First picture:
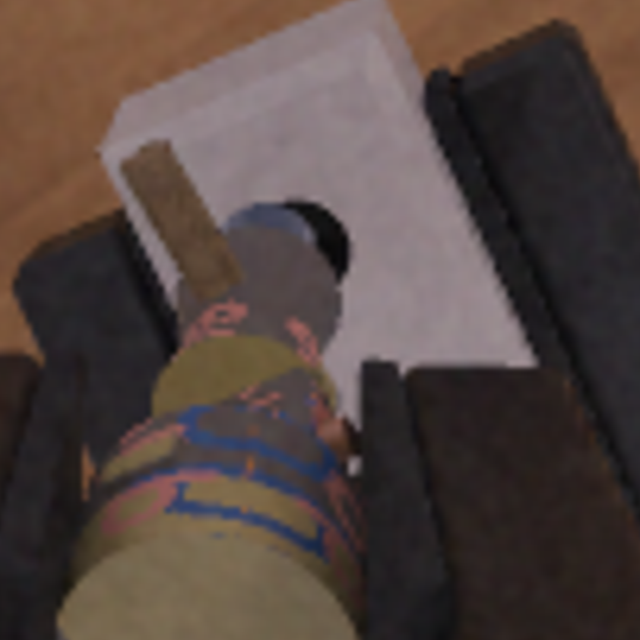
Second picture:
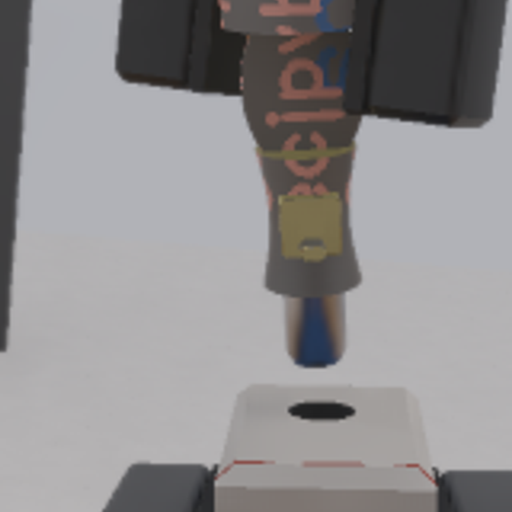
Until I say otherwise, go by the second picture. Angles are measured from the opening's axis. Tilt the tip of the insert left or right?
Left
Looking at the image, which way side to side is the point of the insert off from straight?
Right
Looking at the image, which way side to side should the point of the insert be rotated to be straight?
Left
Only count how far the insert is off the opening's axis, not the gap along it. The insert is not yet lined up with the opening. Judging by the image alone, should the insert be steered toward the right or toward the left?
Toward the right
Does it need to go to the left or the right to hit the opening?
right
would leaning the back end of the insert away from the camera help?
yes
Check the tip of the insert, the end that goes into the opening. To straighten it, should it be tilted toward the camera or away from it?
Toward the camera
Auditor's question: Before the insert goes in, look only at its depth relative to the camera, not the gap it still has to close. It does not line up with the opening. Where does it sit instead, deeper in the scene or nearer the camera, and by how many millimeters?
Deeper in the scene, 2.6 mm
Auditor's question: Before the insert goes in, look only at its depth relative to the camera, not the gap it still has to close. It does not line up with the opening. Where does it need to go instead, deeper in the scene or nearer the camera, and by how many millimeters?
Nearer the camera, 2.6 mm
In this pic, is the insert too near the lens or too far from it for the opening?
Too far
